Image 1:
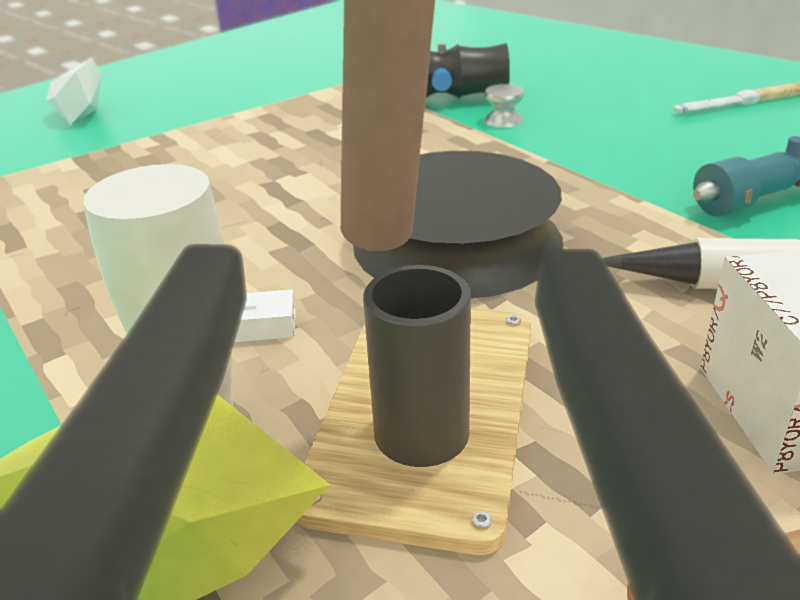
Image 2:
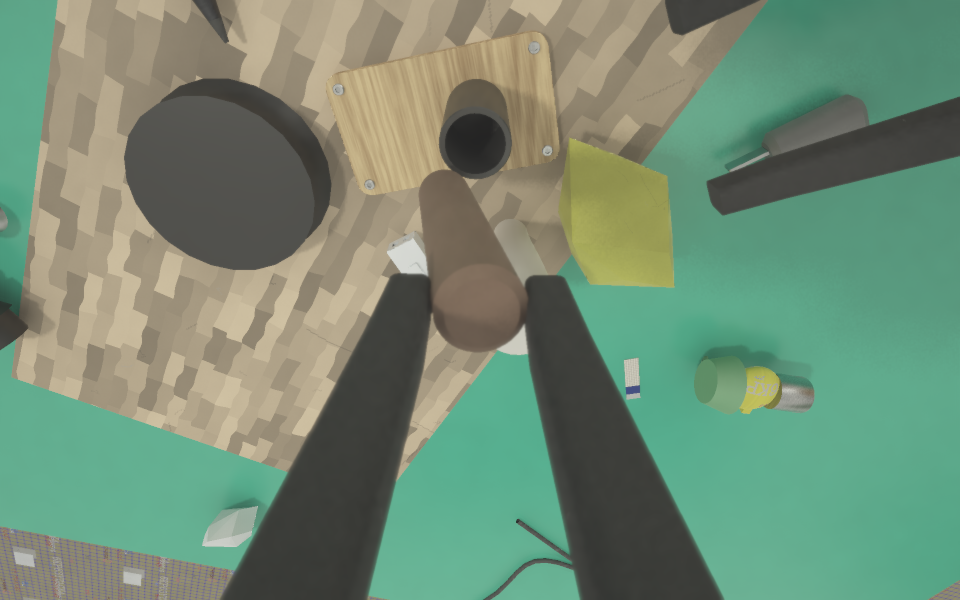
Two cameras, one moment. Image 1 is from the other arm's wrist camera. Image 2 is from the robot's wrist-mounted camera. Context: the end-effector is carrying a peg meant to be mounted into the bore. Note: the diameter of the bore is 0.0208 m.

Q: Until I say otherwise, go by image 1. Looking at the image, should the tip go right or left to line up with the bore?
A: right
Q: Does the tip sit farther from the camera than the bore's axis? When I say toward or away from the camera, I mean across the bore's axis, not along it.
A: yes
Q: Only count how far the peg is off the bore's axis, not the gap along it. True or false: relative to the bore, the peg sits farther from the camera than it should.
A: True
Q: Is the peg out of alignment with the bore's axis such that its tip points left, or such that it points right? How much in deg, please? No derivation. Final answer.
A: left, 6 deg
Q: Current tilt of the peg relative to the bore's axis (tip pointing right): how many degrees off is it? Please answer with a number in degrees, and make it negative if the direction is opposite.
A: -6
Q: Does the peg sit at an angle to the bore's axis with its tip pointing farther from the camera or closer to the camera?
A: farther
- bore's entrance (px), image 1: [416, 292]
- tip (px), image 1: [376, 233]
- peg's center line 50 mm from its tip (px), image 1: [387, 40]
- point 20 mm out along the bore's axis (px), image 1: [413, 215]
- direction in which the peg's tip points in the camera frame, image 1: [-0.06, 0.72, 0.70]
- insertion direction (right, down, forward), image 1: [0.05, 0.84, 0.54]
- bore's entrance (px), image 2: [475, 144]
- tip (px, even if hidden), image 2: [444, 194]
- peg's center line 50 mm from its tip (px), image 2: [457, 235]
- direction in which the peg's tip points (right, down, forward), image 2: [-0.13, -0.40, 0.91]
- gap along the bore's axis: 7 mm
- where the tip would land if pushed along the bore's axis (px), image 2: [445, 186]
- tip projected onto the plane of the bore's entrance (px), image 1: [377, 258]
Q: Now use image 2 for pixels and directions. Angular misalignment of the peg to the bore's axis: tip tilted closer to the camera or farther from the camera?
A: farther
